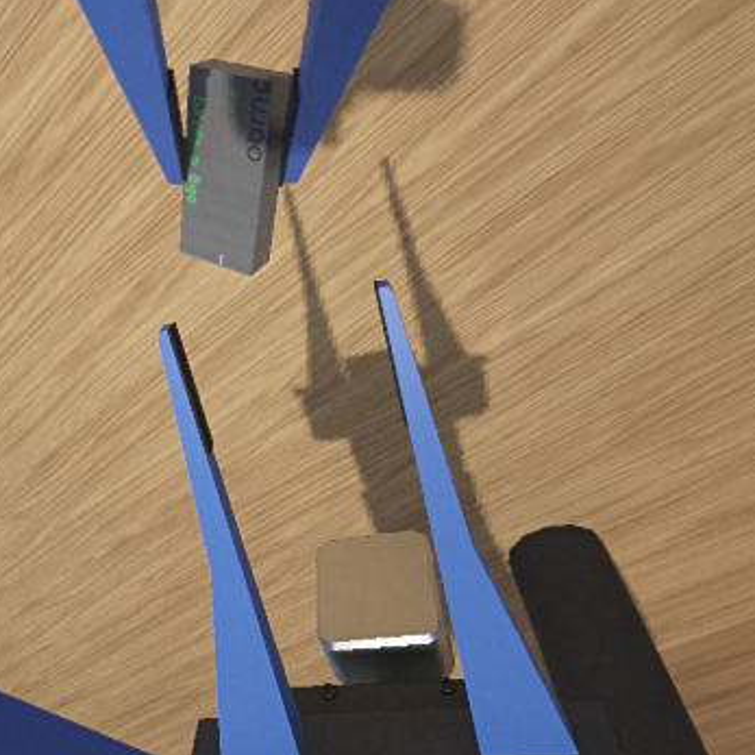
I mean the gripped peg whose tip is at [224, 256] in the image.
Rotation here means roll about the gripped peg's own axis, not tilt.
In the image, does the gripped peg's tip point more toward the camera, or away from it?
away
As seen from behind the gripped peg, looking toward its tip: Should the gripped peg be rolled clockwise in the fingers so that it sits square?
no
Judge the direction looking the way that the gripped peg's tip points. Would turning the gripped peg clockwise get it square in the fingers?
no
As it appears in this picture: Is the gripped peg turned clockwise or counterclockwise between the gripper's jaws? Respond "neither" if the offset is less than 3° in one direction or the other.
clockwise
